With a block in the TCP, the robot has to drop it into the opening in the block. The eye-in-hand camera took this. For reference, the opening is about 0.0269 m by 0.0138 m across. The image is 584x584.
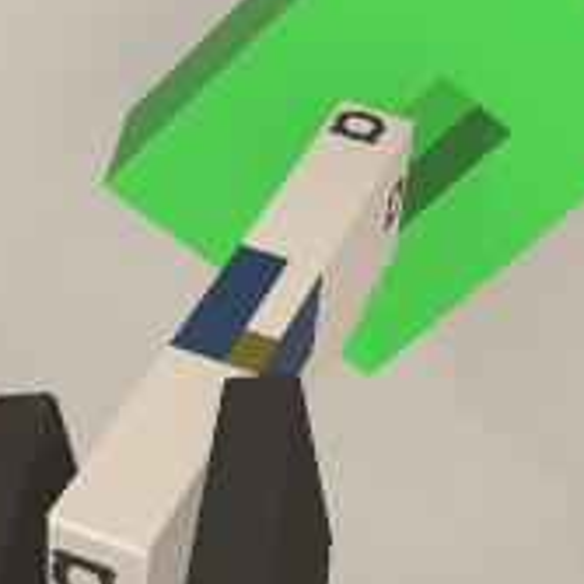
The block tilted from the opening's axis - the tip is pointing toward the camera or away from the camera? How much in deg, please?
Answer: Toward, 1°
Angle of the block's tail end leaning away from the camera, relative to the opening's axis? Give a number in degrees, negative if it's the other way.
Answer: 1
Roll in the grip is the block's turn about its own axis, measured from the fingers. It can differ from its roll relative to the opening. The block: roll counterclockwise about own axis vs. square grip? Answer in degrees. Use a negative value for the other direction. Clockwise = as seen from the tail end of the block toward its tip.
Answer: -14
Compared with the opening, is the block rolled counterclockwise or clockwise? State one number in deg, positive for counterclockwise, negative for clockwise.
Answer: 36
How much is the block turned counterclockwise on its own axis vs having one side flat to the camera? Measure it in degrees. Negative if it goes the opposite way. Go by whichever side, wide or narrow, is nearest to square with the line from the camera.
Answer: 19
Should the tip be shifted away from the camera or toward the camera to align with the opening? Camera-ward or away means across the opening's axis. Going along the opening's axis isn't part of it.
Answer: Away
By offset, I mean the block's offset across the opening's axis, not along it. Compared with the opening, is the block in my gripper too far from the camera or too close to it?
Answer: It's too close to the camera.
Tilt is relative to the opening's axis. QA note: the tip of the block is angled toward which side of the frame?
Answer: Right
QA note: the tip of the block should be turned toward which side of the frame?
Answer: Left
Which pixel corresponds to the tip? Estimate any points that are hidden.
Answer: [370, 178]
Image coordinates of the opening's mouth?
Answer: [412, 161]
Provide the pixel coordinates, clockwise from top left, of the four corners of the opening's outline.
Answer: [315, 189], [442, 74], [512, 132], [384, 242]
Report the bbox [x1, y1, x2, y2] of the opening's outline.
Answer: [315, 74, 512, 242]
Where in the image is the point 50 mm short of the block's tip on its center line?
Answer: [218, 419]
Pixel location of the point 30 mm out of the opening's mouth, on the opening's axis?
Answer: [408, 292]
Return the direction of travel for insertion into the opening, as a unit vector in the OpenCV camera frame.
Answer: [0.00, -0.48, 0.88]
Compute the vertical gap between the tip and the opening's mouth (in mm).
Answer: 6.7 mm
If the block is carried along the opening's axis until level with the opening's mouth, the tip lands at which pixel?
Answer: [372, 151]
